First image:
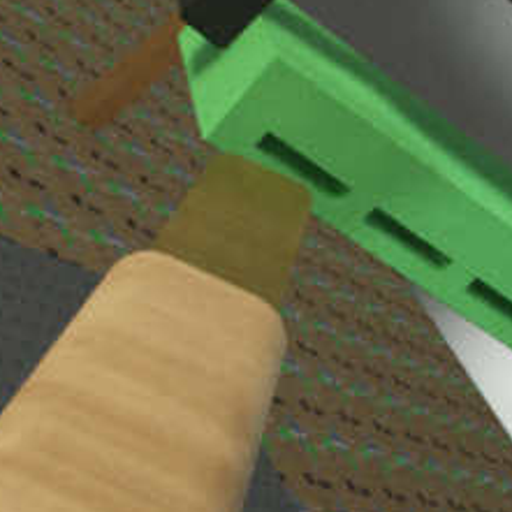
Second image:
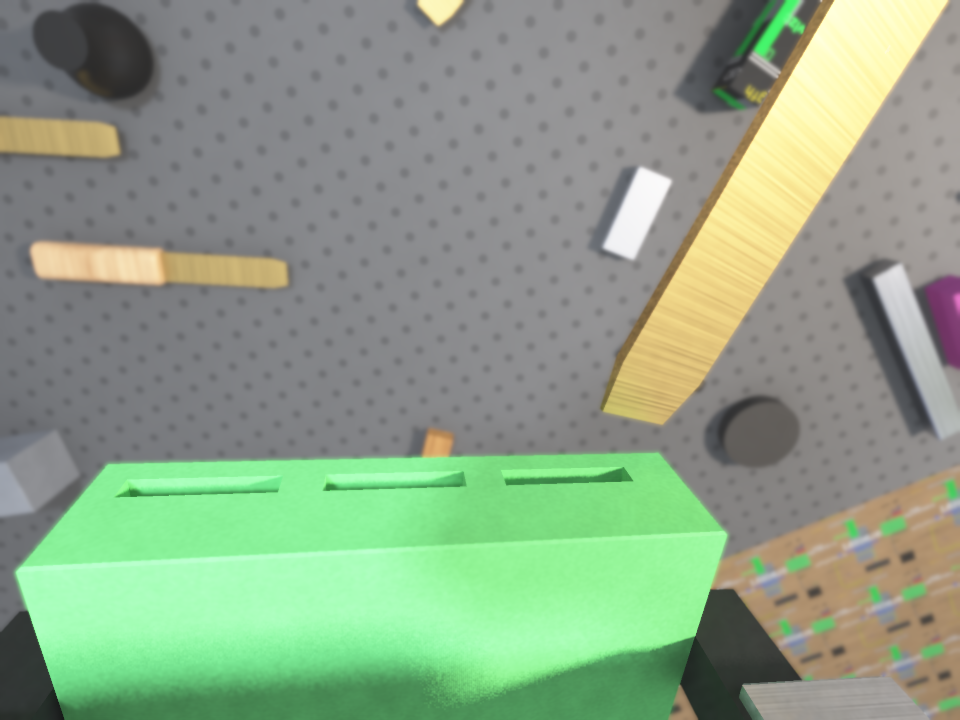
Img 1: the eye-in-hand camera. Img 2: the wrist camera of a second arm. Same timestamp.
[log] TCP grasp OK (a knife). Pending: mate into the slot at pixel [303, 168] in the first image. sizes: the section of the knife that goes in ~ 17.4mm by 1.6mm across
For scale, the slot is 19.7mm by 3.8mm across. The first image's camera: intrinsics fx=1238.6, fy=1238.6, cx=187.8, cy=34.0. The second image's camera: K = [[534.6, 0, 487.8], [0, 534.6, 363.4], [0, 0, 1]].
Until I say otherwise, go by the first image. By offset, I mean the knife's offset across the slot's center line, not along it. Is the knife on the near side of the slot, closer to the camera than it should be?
Yes
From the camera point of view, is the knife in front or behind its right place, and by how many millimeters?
In front, 7.1 mm
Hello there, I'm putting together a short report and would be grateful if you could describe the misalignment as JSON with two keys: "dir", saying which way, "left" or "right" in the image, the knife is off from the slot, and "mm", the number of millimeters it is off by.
{"dir": "left", "mm": 5.9}
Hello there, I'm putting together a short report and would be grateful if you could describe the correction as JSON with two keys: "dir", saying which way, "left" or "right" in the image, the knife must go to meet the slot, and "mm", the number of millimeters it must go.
{"dir": "right", "mm": 5.9}
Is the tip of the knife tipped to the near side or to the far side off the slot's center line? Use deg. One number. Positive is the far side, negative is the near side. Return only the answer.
18
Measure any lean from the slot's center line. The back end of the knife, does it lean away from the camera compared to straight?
No
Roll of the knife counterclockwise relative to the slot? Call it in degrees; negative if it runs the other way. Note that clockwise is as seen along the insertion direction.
17
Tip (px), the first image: (267, 170)
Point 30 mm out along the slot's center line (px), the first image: (338, 257)
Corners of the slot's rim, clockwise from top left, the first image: (268, 130), (352, 189), (338, 204), (254, 146)
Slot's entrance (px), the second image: (567, 475)
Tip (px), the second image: (632, 417)
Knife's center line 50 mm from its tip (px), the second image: (841, 76)
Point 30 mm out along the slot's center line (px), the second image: (600, 280)
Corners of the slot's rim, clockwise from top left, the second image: (501, 470), (623, 466), (633, 481), (506, 485)
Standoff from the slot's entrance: 9.2 mm
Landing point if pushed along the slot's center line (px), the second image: (621, 469)
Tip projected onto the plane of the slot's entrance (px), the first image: (259, 145)
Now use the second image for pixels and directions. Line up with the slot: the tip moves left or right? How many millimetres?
Left, 7.7 mm
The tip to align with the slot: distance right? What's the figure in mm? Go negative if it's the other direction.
-7.7
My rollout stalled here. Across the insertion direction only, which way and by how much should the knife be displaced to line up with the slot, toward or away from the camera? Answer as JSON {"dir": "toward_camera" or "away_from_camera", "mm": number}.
{"dir": "toward_camera", "mm": 5.1}
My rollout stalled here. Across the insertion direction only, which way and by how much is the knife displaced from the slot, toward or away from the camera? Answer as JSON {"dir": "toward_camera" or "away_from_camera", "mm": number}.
{"dir": "away_from_camera", "mm": 5.1}
